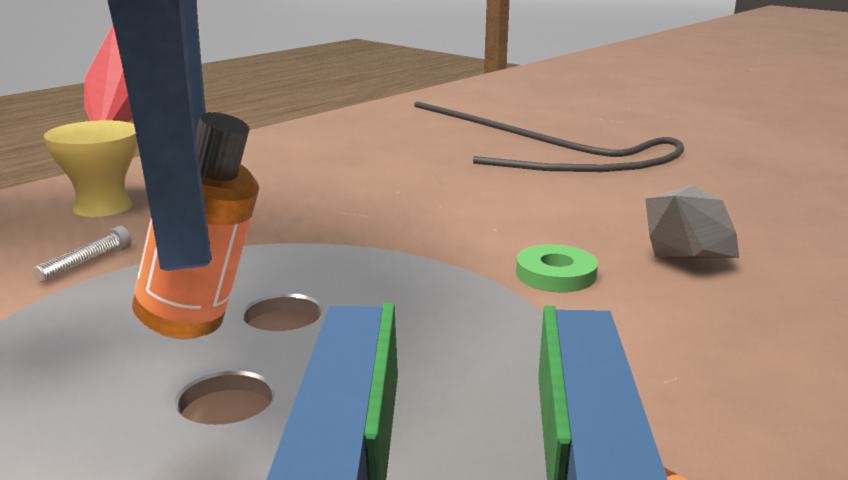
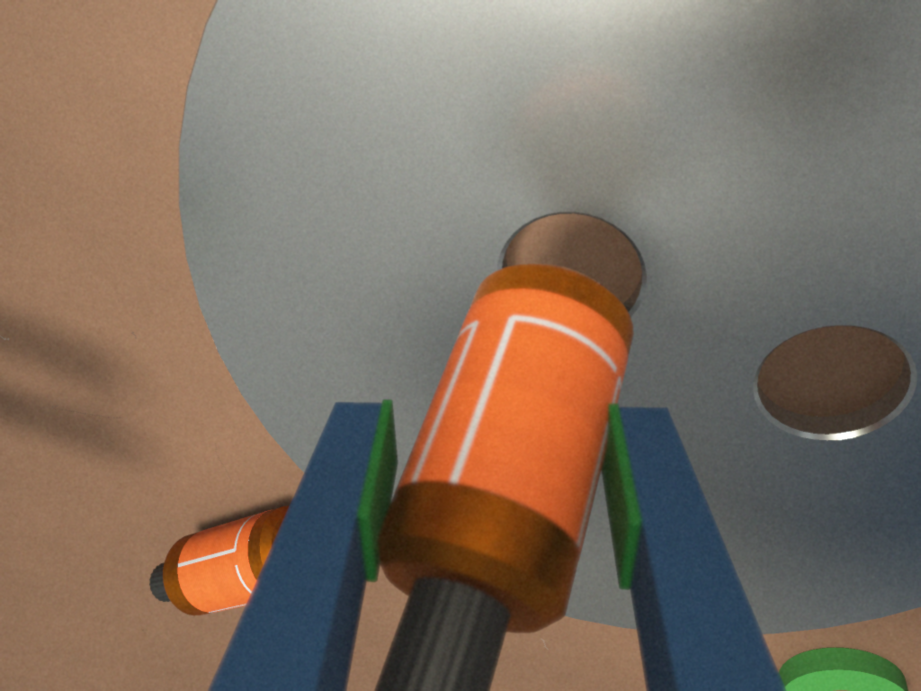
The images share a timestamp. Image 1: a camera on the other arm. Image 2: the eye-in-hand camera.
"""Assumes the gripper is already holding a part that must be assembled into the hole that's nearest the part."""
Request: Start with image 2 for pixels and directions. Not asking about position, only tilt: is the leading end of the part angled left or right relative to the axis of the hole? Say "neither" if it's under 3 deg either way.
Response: right
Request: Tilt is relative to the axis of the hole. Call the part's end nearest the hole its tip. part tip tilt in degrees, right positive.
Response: 4
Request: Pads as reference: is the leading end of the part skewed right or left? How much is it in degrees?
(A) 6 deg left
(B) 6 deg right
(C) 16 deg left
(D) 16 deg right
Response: D
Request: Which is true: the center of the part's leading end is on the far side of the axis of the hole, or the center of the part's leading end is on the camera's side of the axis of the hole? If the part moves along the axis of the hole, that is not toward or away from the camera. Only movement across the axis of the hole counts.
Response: camera's side
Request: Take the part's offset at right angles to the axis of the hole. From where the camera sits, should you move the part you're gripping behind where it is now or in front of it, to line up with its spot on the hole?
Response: Behind
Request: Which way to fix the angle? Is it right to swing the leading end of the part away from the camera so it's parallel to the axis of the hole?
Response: yes
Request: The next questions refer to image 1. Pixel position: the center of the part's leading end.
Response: [176, 317]
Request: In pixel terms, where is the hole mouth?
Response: [225, 396]
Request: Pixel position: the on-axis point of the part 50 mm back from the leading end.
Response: [221, 139]
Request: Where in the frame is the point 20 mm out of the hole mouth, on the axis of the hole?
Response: [219, 329]
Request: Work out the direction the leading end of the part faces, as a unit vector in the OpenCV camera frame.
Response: [-0.32, 0.85, 0.41]
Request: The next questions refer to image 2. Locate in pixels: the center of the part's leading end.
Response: [555, 309]
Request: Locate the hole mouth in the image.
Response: [570, 279]
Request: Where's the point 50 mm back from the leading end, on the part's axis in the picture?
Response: [438, 671]
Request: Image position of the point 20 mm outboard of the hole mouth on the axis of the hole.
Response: [555, 347]
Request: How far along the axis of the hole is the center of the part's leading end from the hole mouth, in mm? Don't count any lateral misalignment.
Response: 25 mm
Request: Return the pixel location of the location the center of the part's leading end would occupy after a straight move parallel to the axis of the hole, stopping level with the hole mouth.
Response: [573, 227]
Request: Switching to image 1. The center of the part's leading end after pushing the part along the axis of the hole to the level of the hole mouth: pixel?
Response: [186, 399]
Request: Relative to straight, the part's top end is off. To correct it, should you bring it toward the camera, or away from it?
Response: away
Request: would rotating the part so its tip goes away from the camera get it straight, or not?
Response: no
